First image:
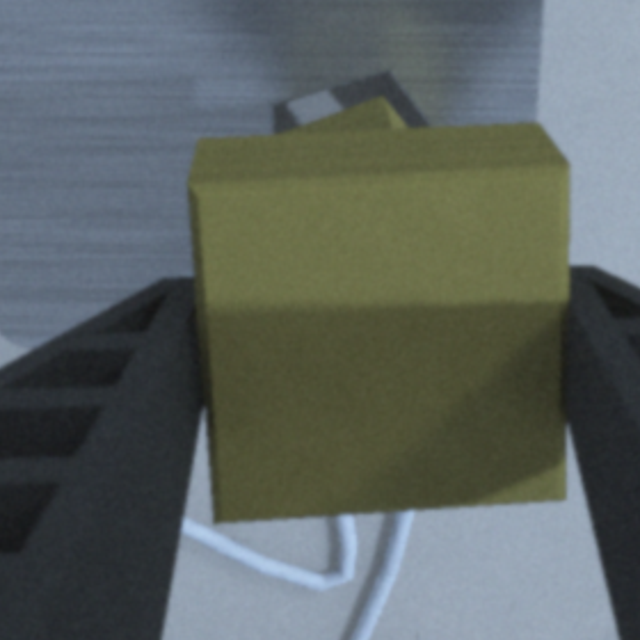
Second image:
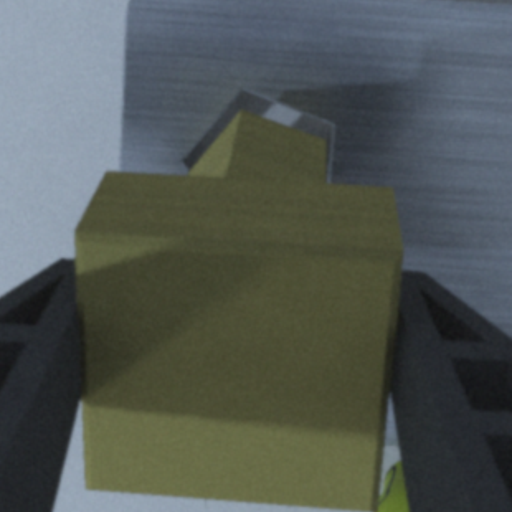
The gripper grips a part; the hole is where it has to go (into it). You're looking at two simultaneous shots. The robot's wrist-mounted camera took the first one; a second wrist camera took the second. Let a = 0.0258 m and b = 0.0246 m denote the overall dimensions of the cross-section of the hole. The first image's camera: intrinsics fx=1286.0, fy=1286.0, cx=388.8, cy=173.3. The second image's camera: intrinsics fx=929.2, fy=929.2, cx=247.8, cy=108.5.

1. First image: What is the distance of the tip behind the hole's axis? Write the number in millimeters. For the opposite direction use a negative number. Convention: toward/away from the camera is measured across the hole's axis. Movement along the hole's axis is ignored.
0
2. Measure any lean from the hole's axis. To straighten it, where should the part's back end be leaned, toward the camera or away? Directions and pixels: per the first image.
It should be leaned away from the camera.
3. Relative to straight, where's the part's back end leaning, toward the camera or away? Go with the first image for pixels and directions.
It's leaning toward the camera.
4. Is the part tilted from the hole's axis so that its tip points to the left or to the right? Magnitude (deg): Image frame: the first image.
Left, 3°
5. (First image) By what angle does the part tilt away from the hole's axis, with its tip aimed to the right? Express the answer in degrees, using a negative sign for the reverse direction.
-3
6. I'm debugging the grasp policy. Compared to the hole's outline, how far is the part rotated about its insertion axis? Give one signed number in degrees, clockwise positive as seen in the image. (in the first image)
-2°
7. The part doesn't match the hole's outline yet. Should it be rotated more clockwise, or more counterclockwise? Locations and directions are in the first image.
It should be rotated more clockwise.
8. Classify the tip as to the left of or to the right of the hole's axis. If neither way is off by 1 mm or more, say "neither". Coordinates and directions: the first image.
neither
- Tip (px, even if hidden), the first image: (355, 179)
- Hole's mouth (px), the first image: (356, 163)
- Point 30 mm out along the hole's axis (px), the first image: (354, 273)
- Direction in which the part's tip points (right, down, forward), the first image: [-0.08, -0.29, 0.96]
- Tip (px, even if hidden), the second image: (263, 173)
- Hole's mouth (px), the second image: (262, 167)
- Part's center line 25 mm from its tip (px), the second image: (252, 249)
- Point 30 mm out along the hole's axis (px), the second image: (264, 228)
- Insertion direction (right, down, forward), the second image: [0.01, -0.21, 0.98]
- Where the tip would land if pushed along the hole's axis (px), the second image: (263, 166)
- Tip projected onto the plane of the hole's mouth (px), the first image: (356, 165)
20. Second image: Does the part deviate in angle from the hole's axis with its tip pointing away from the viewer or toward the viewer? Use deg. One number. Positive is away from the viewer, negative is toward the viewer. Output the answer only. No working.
-8
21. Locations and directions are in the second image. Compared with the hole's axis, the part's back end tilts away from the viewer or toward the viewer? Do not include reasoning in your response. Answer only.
Away
